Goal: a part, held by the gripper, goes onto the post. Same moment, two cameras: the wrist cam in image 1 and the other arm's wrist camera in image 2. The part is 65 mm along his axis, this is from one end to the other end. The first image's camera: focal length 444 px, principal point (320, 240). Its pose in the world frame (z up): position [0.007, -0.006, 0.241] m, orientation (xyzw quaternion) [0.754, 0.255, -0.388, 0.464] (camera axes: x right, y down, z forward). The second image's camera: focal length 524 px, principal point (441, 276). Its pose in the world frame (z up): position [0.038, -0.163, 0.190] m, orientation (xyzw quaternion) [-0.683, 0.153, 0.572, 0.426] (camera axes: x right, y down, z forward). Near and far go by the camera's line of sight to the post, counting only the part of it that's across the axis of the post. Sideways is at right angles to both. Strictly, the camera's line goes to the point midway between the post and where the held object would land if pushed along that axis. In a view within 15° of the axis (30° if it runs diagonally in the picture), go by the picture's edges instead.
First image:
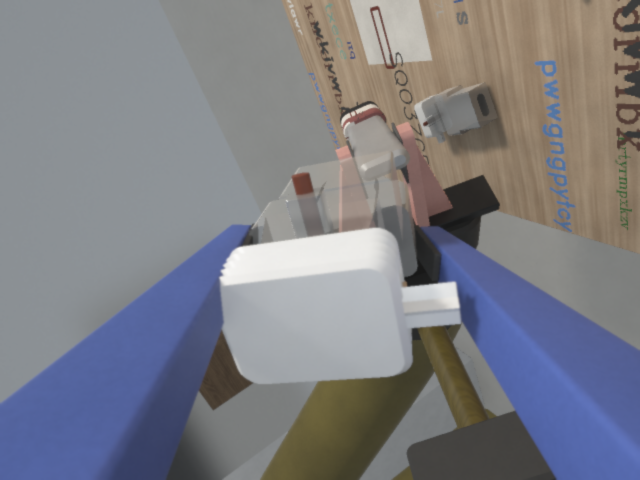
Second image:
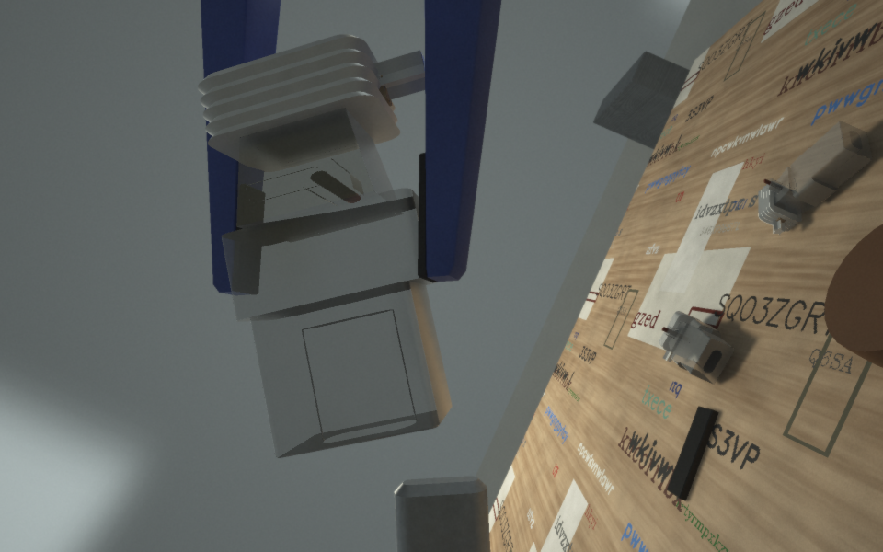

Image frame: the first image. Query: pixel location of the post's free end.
(385, 166)
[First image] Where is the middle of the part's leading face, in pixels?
(349, 188)
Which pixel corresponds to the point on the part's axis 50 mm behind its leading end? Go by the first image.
(322, 281)
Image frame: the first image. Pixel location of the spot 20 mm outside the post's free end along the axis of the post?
(395, 187)
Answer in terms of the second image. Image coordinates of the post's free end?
(440, 480)
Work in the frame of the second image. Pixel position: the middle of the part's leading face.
(370, 431)
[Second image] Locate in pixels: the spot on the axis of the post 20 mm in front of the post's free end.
(435, 362)
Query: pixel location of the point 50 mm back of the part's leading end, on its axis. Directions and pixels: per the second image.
(314, 157)
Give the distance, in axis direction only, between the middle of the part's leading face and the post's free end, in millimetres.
8.7 mm
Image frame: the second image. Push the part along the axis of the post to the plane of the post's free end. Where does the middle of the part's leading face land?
(371, 482)
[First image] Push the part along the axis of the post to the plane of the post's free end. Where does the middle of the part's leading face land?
(347, 179)
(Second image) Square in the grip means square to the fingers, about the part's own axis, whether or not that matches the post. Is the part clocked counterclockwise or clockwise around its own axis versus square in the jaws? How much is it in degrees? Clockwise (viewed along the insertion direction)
counterclockwise, 14°
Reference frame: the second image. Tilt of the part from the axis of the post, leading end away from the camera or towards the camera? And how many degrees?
towards, 2°
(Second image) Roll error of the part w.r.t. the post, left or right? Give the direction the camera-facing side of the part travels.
left
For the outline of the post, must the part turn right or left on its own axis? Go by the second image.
right
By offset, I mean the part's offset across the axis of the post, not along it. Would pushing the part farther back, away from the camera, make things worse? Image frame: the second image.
Yes
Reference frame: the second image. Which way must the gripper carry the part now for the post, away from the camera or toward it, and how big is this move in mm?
Toward the camera, 1.4 mm.
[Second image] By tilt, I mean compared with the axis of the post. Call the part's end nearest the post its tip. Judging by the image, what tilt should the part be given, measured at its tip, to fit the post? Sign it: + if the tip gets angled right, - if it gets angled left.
-10°
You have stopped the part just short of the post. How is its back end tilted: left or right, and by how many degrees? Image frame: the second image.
Left, 10°
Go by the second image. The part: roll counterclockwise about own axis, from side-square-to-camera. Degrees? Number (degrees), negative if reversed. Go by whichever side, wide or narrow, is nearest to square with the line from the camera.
-19
